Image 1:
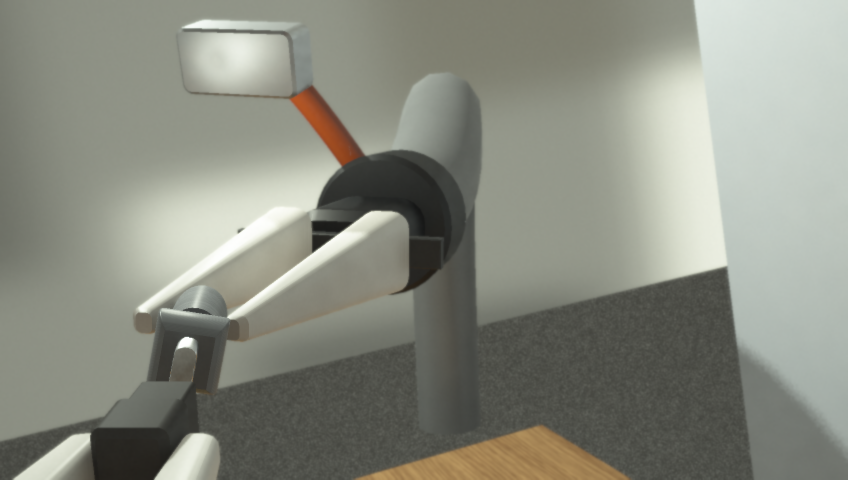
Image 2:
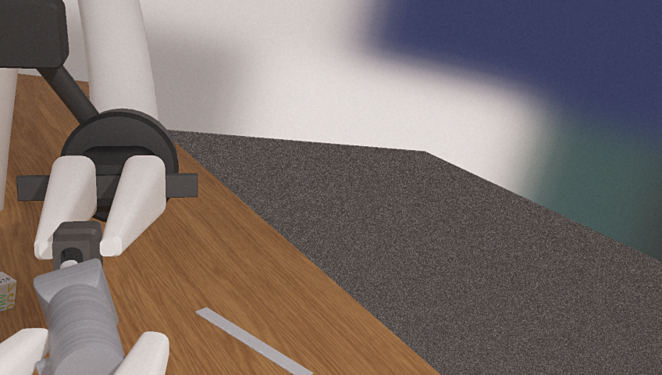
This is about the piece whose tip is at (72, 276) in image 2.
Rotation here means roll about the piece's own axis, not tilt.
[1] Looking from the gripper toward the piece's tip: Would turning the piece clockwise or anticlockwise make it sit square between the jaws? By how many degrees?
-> clockwise, 10.8°
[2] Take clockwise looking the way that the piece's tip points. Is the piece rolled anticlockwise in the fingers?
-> yes
